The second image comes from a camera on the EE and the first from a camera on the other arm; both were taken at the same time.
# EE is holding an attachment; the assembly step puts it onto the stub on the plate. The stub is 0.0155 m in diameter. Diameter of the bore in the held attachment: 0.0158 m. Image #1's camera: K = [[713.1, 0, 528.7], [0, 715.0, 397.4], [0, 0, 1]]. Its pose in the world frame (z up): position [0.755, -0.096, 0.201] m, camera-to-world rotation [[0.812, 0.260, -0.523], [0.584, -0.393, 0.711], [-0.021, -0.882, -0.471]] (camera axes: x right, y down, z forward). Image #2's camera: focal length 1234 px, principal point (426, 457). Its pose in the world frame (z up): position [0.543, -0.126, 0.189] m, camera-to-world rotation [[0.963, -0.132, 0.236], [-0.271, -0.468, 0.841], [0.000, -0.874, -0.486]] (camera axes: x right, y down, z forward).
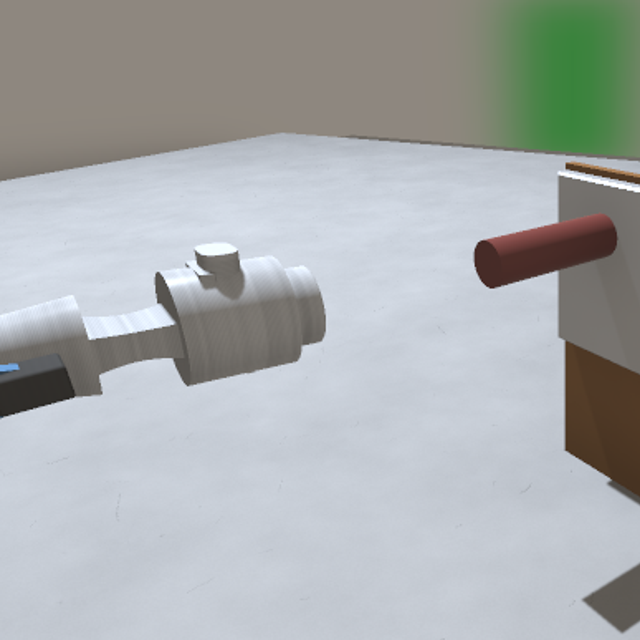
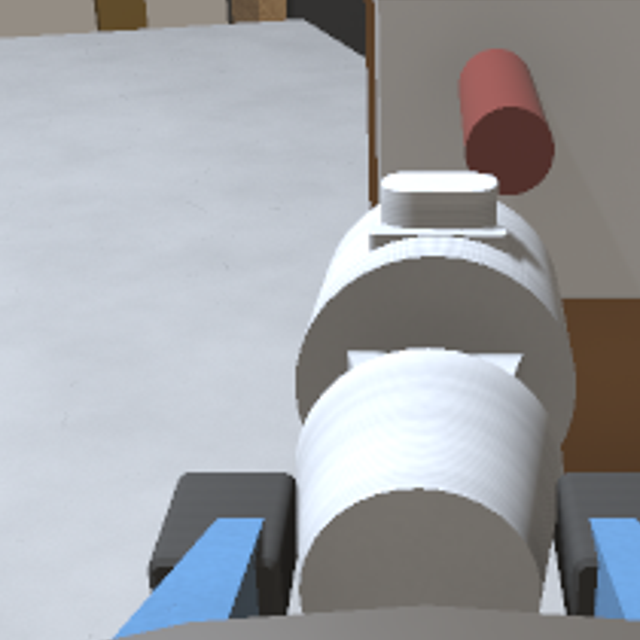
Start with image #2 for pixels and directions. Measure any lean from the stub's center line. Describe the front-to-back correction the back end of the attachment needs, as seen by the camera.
Leaning away from the camera
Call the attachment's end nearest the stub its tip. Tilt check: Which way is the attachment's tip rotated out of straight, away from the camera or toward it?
The tip is rotated 3° away from the camera.
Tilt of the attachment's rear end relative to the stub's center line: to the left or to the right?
left
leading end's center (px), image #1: (310, 304)
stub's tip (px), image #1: (487, 264)
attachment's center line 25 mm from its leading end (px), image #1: (221, 320)
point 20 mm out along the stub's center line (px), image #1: (434, 278)
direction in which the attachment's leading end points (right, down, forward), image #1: [0.80, -0.25, 0.54]
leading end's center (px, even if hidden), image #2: (443, 283)
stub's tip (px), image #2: (509, 151)
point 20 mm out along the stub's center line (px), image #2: (517, 186)
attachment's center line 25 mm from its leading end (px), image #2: (438, 350)
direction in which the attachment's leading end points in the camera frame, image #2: [0.04, -0.44, 0.90]
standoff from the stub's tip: 54.7 mm
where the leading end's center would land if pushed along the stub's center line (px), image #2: (439, 169)
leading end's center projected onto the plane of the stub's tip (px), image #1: (466, 265)
